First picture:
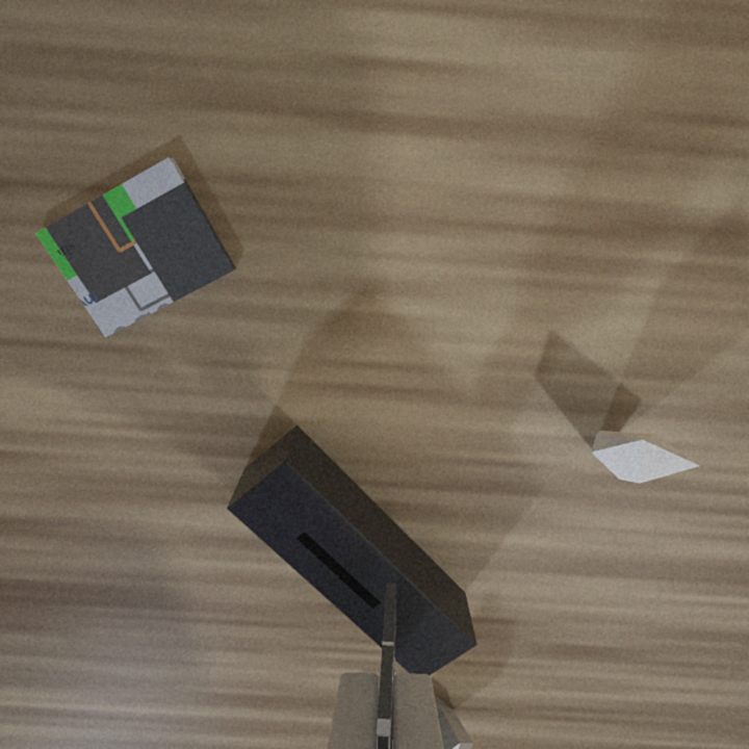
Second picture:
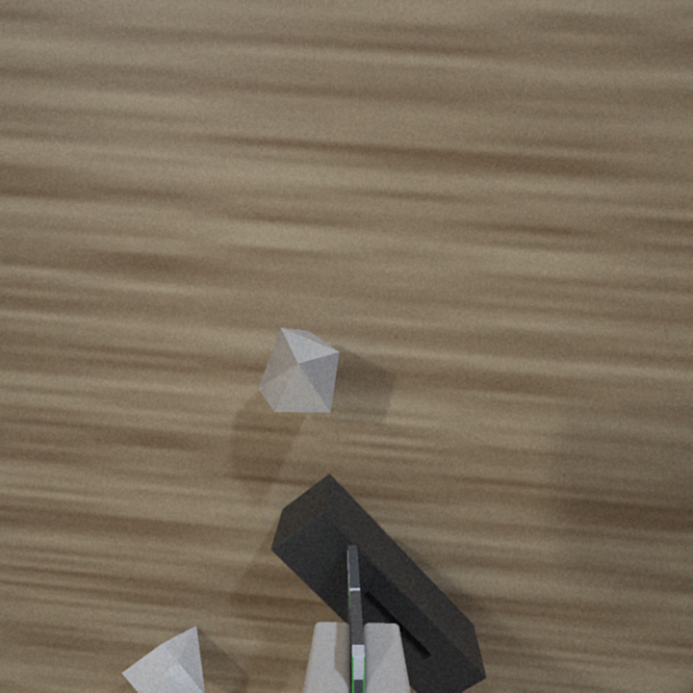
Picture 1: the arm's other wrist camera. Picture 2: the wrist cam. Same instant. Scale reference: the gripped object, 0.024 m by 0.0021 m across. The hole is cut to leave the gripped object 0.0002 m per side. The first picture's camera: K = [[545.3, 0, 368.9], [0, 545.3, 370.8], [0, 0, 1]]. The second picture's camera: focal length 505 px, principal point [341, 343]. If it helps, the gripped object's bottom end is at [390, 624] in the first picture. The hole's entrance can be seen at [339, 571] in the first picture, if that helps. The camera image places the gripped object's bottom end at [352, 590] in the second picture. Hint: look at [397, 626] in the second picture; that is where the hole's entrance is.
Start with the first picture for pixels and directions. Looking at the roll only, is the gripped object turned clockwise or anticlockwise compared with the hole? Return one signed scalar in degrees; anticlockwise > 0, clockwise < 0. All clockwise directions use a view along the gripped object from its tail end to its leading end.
-41
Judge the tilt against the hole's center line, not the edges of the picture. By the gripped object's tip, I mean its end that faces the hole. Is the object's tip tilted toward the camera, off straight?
Yes.
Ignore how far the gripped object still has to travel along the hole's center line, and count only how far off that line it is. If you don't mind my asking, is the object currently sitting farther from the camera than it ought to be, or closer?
farther
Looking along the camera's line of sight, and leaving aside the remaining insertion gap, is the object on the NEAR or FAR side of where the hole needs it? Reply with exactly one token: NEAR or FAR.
FAR
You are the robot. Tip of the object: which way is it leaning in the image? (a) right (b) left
a
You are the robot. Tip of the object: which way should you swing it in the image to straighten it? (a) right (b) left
b
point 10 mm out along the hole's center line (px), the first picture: [336, 605]
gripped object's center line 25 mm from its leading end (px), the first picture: [385, 740]
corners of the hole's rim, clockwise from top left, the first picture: [296, 538], [304, 531], [381, 603], [372, 609]
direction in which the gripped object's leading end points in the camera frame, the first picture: [0.08, -0.39, 0.92]
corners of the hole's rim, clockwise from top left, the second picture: [361, 596], [368, 591], [432, 654], [424, 659]
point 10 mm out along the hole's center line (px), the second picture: [399, 661]
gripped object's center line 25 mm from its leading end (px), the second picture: [356, 680]
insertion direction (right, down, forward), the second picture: [0.06, -0.27, 0.96]
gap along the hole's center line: 2.3 mm
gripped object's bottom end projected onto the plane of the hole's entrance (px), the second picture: [352, 583]
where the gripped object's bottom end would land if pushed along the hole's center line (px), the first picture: [390, 616]
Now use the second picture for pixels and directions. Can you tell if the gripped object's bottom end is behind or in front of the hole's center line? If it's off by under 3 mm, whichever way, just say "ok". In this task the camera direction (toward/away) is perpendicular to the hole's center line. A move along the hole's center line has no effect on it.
in front
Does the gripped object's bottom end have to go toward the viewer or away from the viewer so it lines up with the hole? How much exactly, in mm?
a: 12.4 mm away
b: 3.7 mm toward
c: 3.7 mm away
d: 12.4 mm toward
a
